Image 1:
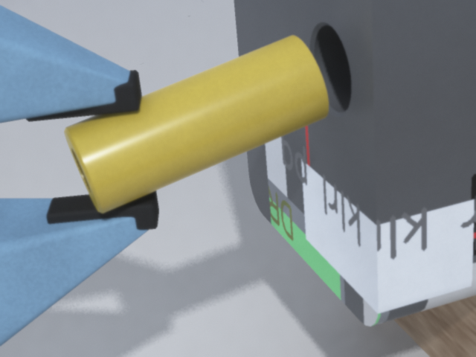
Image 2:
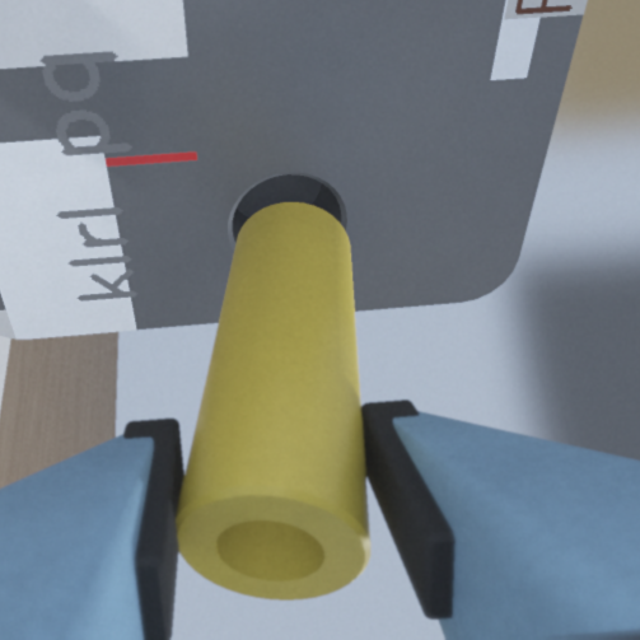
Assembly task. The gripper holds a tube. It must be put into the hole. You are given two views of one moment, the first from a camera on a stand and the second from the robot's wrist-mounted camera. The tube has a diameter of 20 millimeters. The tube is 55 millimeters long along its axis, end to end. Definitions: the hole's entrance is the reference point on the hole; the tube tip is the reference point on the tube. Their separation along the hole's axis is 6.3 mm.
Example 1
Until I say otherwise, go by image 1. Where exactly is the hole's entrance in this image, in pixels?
(329, 69)

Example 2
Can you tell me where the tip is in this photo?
(307, 77)

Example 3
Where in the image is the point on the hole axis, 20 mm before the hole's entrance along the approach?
(248, 87)

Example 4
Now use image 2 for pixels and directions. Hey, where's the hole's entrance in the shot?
(287, 227)

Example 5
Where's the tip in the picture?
(292, 252)

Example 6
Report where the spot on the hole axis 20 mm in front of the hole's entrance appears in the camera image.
(306, 293)

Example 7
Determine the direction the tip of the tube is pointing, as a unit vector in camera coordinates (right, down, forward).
[0.11, -0.57, 0.81]

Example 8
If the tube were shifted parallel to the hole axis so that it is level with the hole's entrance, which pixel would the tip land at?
(287, 234)

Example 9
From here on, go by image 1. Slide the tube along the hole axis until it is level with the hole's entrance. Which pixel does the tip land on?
(332, 71)

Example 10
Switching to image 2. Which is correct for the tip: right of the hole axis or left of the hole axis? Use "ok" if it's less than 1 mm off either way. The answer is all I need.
ok

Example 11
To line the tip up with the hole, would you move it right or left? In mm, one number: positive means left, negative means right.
-0.4

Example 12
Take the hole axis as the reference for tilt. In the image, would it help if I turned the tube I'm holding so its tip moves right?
No

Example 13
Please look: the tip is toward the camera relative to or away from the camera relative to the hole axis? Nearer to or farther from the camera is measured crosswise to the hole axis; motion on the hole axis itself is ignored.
Away

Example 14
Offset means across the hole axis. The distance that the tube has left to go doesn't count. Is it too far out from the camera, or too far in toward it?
Too far out from the camera, 1.4 mm.
